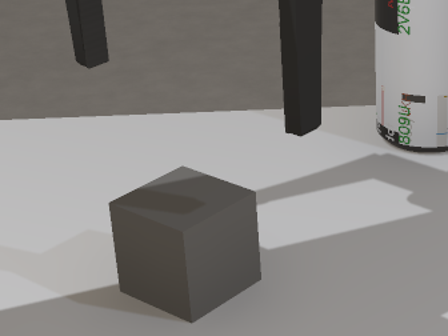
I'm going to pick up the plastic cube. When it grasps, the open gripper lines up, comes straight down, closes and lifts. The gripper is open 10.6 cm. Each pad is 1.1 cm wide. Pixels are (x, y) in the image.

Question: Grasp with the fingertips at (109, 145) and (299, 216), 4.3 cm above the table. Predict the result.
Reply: The fingers miss it, and close on air.
